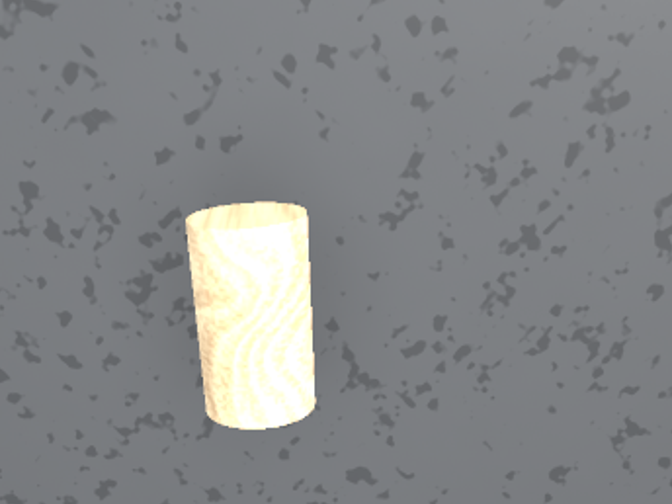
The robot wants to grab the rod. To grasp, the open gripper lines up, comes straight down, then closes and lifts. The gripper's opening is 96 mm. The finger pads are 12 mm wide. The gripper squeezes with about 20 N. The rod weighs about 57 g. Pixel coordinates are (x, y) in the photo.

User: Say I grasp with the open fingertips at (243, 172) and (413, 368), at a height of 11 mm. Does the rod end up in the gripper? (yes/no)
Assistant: no
